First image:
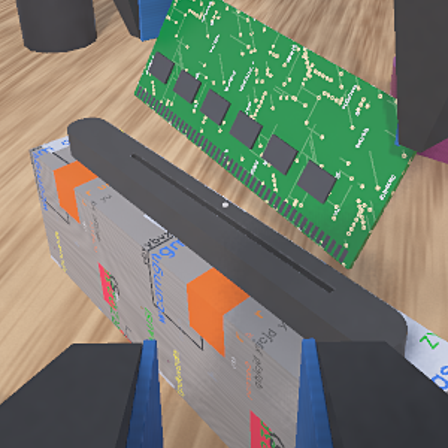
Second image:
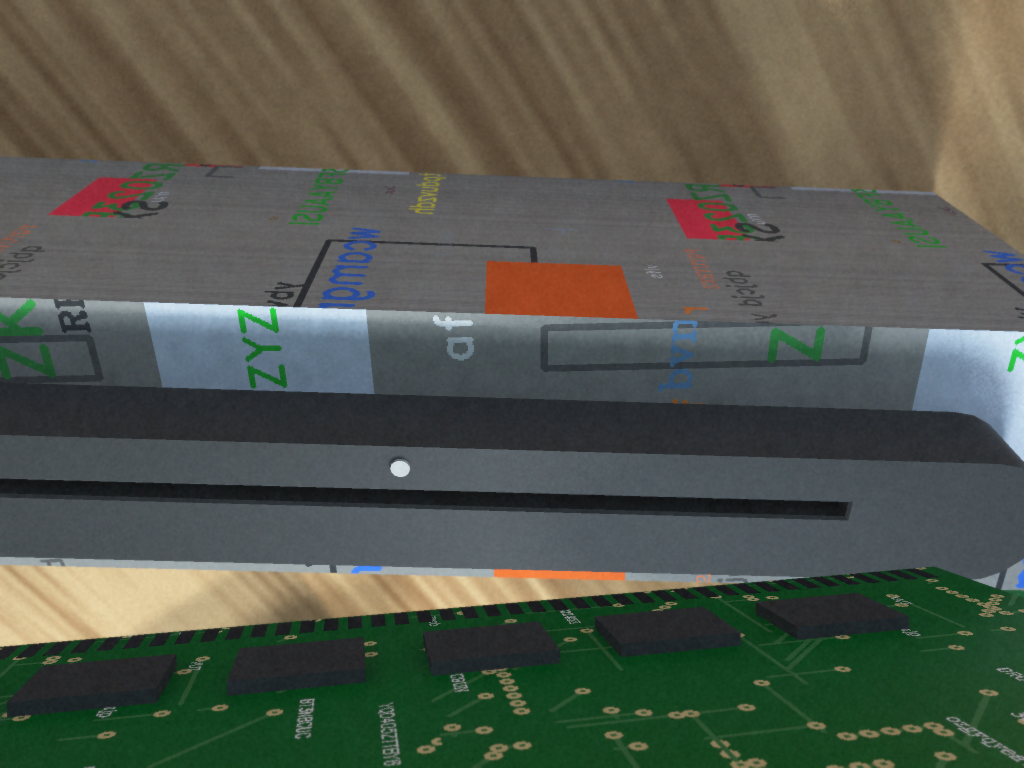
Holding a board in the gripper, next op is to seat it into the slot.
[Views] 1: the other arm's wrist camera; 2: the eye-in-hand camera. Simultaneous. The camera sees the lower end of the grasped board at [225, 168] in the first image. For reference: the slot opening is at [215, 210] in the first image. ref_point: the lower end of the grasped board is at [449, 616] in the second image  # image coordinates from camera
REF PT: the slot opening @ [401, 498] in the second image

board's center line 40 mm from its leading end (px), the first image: [284, 43]
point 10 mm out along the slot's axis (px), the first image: [213, 183]
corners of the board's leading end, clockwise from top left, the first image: [137, 97], [141, 98], [343, 263], [340, 263]
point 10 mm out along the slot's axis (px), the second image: [391, 558]
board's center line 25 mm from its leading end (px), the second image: [491, 723]
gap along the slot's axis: 18 mm
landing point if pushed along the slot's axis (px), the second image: [457, 500]
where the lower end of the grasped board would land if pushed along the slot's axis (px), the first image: [227, 219]
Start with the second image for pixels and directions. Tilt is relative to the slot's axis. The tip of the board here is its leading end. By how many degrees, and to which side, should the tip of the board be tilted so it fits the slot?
5.8° to the right
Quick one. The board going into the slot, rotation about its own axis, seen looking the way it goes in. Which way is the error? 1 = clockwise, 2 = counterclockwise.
2
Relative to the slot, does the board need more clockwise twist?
Yes.
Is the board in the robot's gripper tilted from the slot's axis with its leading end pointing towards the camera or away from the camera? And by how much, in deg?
away, 27.7 deg
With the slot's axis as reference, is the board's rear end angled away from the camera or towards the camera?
towards
